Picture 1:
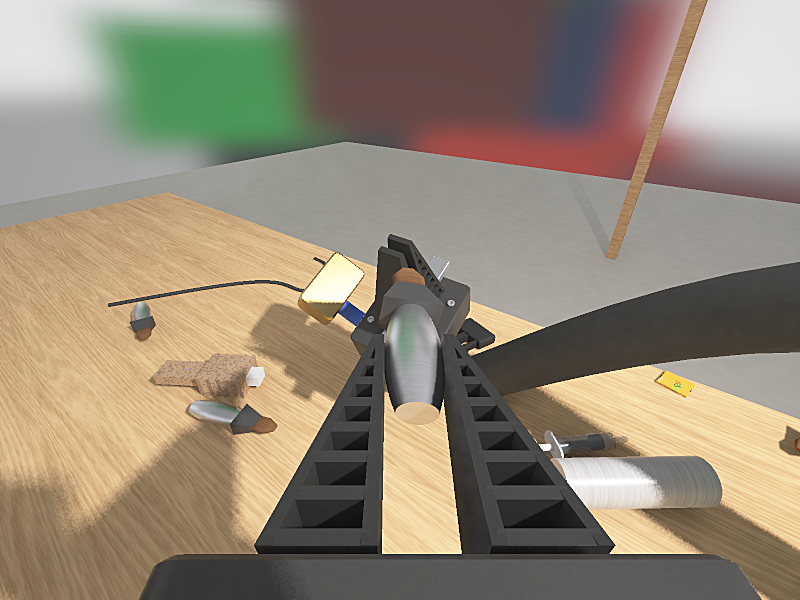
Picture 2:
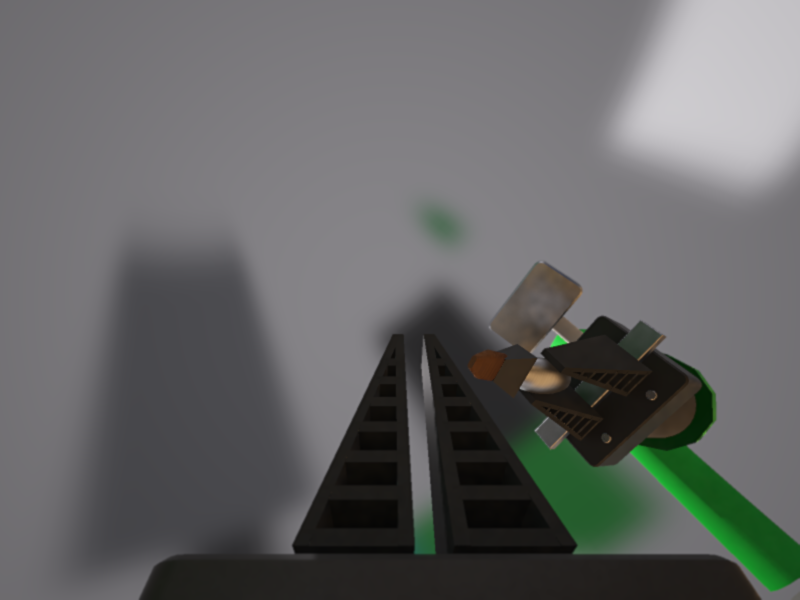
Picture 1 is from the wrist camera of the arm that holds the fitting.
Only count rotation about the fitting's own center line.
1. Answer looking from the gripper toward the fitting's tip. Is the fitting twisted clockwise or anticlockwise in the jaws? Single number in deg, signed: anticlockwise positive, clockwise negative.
-10

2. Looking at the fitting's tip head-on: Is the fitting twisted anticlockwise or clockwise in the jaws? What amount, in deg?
anticlockwise, 10 degrees

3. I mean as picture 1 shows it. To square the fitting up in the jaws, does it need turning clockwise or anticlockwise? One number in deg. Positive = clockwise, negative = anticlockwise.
-10
